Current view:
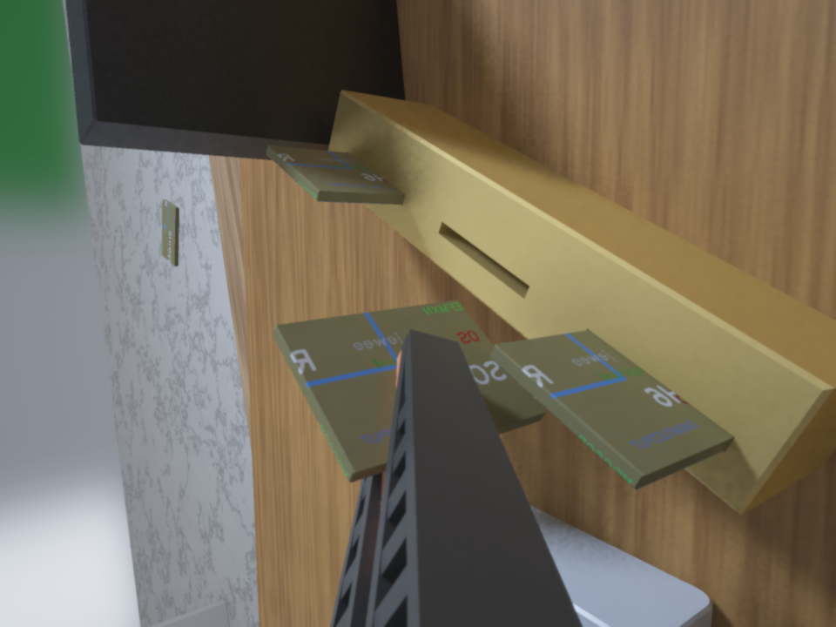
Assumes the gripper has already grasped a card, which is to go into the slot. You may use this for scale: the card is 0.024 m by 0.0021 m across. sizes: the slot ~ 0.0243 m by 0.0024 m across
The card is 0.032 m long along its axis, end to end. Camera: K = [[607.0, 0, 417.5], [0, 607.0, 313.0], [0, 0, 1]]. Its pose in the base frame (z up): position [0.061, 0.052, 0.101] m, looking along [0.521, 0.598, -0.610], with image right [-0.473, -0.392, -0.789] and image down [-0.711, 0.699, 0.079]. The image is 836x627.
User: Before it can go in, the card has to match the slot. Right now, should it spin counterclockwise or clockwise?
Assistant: counterclockwise
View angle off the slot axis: 46°
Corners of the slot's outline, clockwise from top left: (441, 221), (529, 286), (524, 299), (438, 233)
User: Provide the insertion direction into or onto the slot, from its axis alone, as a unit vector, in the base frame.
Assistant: [0.00, 0.00, -1.00]
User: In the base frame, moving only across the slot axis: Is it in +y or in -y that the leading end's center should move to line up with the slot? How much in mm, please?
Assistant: 3.8 mm -y
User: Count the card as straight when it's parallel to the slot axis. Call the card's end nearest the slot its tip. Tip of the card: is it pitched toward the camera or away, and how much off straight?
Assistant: Toward, 2°
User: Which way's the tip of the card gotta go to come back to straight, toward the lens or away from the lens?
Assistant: Away
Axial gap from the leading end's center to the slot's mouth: 7.5 mm
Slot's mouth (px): (480, 257)
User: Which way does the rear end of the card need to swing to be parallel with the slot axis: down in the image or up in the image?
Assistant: Up
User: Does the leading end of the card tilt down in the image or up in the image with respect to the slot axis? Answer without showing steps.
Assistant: Up
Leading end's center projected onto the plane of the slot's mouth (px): (529, 350)
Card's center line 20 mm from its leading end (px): (389, 380)
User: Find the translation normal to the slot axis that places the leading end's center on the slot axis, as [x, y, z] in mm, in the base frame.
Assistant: [18.4, -3.8, 0.0]
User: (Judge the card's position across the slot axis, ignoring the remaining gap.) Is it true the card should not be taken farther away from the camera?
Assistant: No
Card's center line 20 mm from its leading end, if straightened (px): (391, 374)
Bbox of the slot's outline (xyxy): [438, 221, 529, 299]
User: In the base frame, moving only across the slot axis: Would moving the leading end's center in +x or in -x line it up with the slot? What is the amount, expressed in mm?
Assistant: 18.4 mm +x
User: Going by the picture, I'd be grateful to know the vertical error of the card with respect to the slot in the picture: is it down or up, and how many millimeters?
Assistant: Down, 16.4 mm
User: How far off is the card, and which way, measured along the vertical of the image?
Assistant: 16.4 mm toward the bottom
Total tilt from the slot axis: 3°
